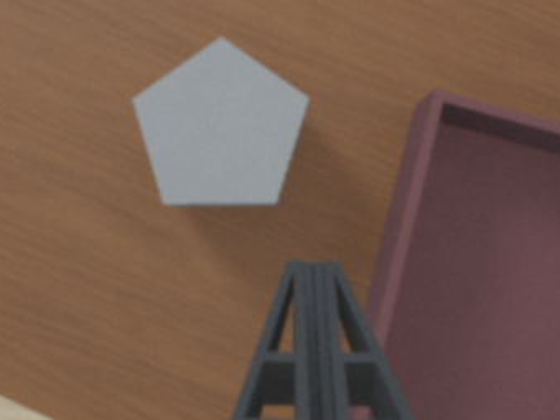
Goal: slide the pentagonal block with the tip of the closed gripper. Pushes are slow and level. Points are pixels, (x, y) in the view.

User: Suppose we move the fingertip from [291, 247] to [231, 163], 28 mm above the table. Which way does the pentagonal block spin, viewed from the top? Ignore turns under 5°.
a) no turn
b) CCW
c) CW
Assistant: a
